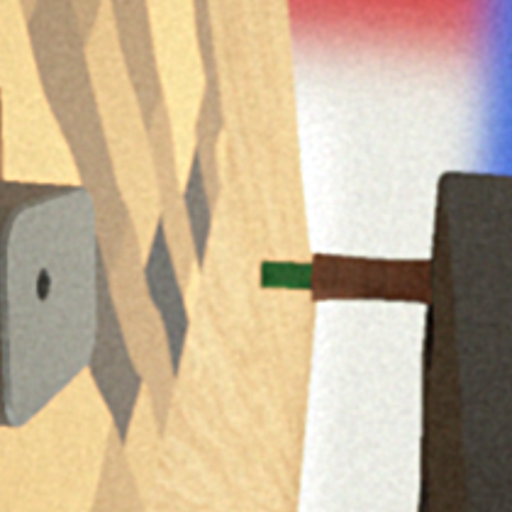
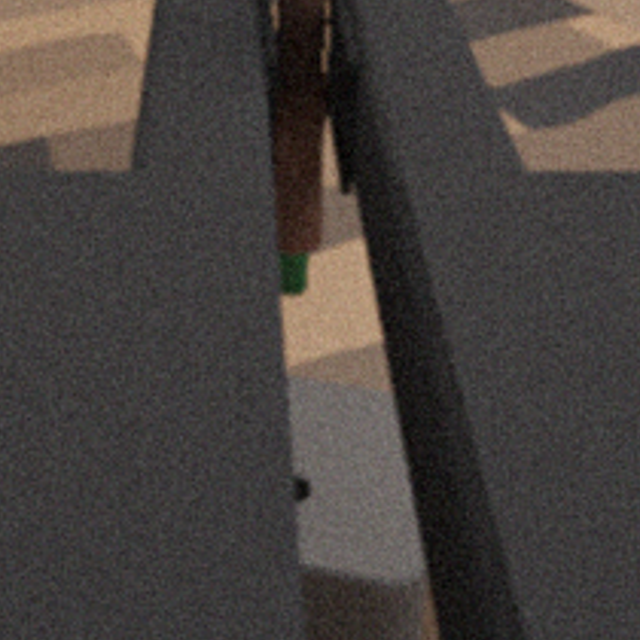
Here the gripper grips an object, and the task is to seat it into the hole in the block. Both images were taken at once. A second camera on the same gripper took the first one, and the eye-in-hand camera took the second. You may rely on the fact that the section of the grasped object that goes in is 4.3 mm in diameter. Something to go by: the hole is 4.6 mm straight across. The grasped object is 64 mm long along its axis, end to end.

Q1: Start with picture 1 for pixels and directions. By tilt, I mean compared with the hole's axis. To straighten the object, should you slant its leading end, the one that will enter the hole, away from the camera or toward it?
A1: away
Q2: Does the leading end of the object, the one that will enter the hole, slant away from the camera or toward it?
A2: toward
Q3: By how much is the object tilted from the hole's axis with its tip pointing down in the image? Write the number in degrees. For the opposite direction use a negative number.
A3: 1
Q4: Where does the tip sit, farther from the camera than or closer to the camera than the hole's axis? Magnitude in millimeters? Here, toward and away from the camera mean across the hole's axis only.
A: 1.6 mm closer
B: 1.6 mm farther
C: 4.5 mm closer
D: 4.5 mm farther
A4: D
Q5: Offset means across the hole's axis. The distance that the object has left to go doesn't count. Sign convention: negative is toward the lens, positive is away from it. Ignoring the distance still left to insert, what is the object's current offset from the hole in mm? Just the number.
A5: 4.5
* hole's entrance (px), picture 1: (43, 284)
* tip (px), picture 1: (260, 274)
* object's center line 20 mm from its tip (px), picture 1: (393, 280)
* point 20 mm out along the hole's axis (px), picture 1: (185, 292)
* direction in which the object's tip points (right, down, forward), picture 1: [-0.99, -0.05, -0.11]
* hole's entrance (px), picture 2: (294, 488)
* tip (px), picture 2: (291, 287)
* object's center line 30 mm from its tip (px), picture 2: (299, 79)
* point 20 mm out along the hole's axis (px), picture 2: (298, 375)
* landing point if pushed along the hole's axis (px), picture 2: (285, 457)
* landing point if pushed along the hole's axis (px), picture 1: (57, 261)
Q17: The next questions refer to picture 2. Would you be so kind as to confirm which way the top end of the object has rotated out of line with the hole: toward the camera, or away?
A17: Away
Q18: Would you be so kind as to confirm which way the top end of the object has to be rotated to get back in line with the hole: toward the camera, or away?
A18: Toward
